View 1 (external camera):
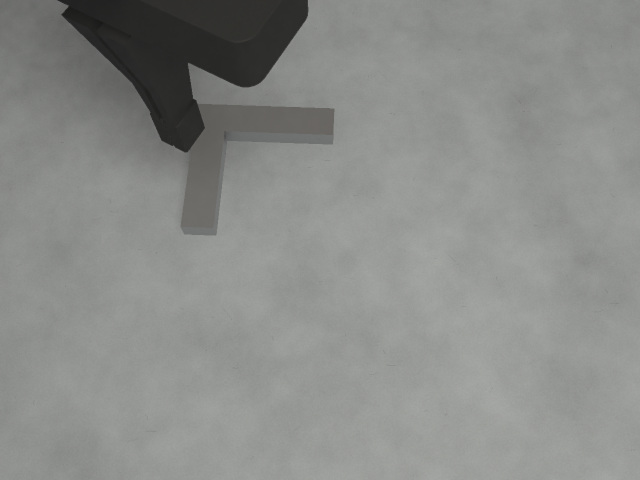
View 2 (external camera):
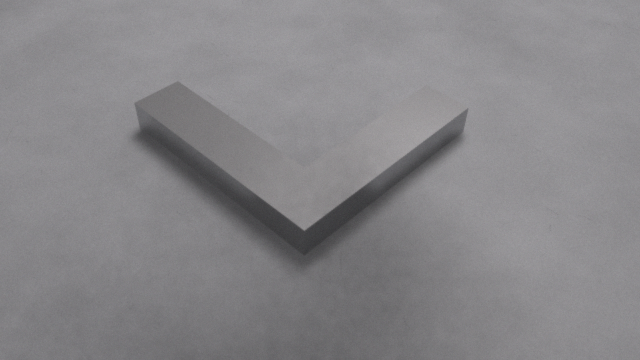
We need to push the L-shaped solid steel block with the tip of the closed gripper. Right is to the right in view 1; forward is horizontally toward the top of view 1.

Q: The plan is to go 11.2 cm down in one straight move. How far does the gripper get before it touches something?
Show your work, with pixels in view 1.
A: Path of the gripper's tip: (183, 133) to (215, 220)
Height above the table: 11.6 cm to 0.3 cm
After 10.3 cm, a finger hits the L-shaped solid steel block at (208, 225).
Answer: About 10.3 cm
